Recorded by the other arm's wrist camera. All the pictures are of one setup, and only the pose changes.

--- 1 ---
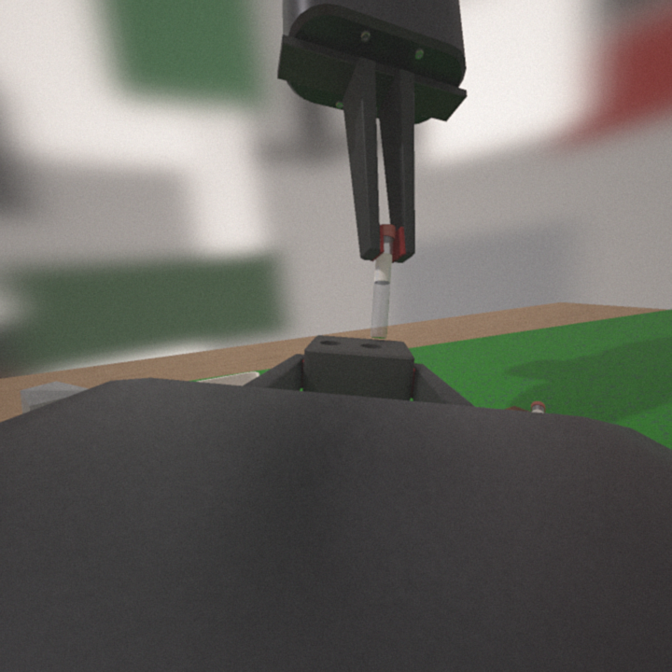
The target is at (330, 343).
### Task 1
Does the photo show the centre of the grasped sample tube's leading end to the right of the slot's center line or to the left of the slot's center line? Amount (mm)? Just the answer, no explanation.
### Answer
right, 26.2 mm
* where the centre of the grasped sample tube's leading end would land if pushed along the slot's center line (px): (378, 340)

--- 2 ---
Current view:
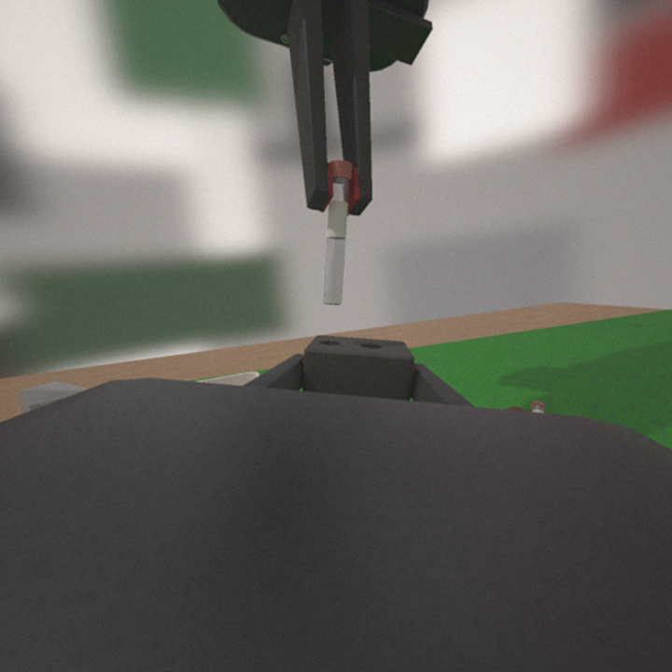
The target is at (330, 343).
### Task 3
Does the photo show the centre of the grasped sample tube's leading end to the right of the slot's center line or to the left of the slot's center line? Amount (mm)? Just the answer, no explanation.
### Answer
0.0 mm
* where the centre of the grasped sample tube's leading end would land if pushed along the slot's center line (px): (330, 343)

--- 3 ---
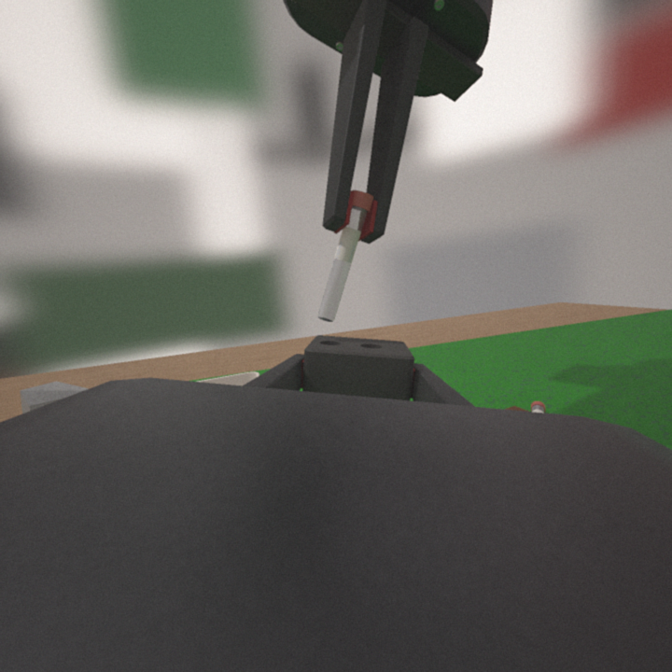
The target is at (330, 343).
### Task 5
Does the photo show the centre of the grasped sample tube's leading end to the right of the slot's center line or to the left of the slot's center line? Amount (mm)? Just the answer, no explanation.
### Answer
left, 3.3 mm
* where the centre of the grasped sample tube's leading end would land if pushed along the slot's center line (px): (324, 339)

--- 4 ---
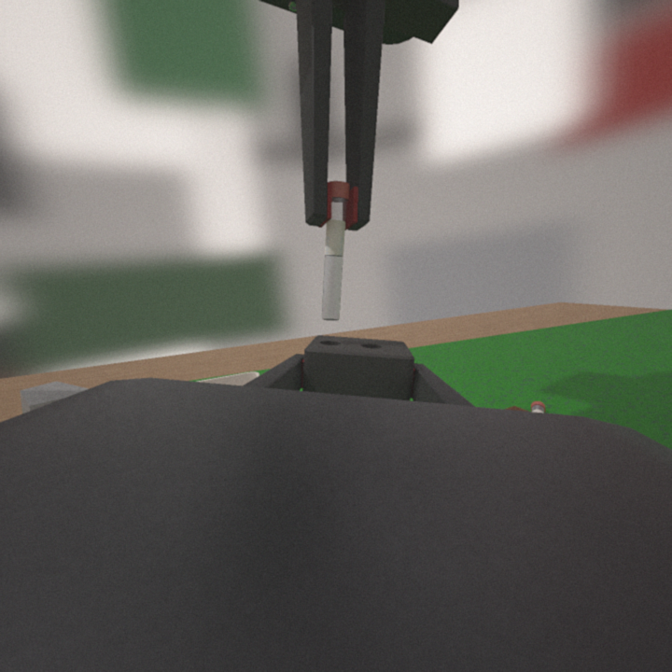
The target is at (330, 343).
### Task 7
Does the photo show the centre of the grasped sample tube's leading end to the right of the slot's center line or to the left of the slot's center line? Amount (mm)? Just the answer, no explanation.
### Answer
left, 0.6 mm
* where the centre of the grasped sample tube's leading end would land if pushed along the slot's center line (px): (329, 342)
